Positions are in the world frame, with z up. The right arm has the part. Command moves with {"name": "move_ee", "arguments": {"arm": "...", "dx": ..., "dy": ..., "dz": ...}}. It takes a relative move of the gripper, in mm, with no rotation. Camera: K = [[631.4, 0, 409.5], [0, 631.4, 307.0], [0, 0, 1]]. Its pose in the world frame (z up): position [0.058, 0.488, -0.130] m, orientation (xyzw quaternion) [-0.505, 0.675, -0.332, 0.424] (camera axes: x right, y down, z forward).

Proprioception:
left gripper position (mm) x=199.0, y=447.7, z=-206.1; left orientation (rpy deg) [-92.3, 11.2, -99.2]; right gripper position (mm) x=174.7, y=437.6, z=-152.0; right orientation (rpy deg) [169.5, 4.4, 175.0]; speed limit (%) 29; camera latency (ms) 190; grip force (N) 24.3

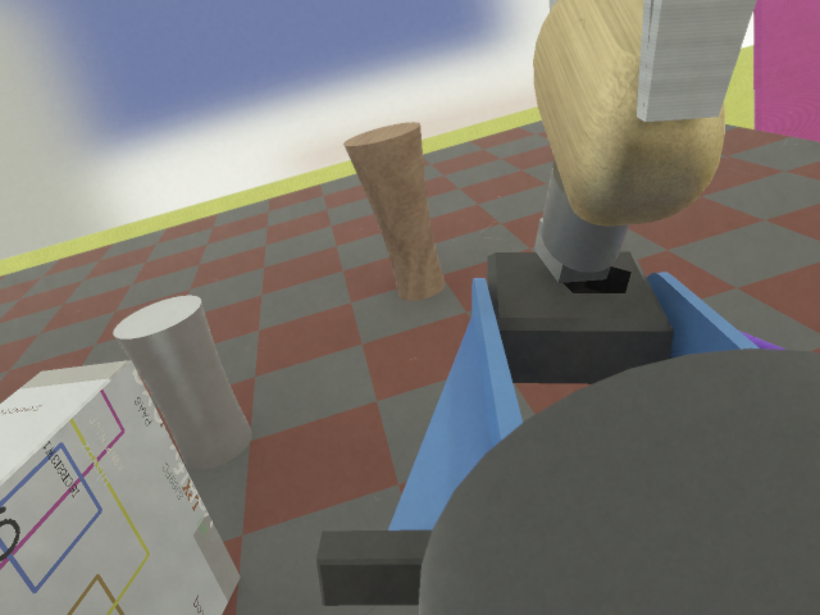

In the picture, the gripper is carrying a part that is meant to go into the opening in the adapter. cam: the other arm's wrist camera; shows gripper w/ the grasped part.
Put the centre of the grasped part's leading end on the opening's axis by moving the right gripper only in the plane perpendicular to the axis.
{"name": "move_ee", "arguments": {"arm": "right", "dx": -3.5, "dy": -3.8, "dz": -1.0}}

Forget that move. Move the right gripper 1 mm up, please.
{"name": "move_ee", "arguments": {"arm": "right", "dx": 0.0, "dy": 0.0, "dz": 1.0}}
